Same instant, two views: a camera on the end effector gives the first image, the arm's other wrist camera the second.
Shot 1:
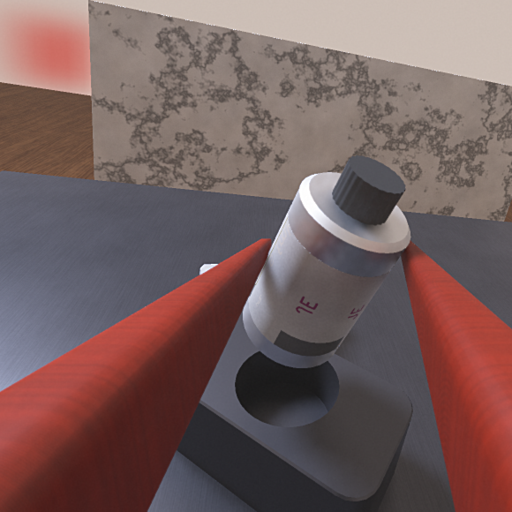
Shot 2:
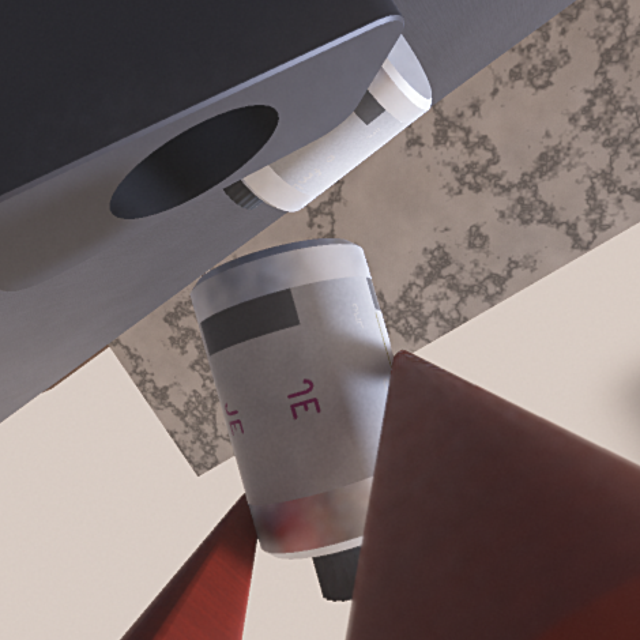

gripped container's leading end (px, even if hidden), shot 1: (291, 324)
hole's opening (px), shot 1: (288, 381)
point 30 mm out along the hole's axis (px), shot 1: (299, 319)
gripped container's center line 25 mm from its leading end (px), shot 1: (317, 279)
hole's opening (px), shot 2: (197, 165)
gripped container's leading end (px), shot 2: (275, 266)
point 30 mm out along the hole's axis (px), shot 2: (274, 284)
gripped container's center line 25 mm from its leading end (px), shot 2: (307, 376)
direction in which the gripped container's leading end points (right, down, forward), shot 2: [-0.28, -0.96, 0.03]
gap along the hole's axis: 27 mm
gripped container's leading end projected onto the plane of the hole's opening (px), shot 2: (207, 159)
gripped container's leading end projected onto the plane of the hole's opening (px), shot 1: (282, 379)
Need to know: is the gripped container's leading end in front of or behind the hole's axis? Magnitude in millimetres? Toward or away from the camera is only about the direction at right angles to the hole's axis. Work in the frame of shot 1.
1 mm behind
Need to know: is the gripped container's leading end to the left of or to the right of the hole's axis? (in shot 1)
left
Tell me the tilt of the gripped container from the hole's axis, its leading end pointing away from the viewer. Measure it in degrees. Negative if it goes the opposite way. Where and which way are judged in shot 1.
10
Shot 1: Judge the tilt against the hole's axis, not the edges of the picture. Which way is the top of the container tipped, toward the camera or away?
toward
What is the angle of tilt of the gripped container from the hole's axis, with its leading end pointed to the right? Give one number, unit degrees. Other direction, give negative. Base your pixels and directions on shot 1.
-15
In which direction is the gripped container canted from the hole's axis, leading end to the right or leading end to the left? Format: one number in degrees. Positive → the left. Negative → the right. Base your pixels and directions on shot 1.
15
